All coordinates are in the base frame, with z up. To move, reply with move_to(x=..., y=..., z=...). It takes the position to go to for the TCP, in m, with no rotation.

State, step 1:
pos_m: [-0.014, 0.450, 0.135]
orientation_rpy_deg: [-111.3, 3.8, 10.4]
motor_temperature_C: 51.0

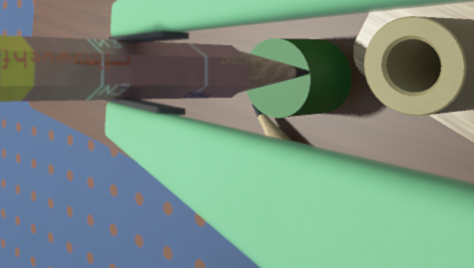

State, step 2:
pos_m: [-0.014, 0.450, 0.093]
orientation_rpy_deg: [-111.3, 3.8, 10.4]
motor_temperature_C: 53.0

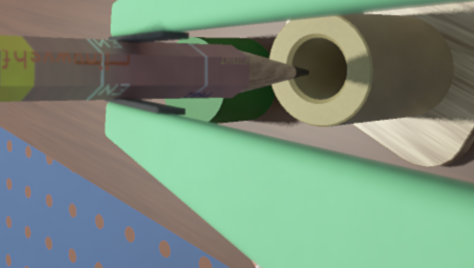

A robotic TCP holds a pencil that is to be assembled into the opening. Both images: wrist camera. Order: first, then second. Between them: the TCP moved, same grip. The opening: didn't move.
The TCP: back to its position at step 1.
move_to(x=-0.014, y=0.450, z=0.135)
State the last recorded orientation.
[-111.3, 3.8, 10.4]
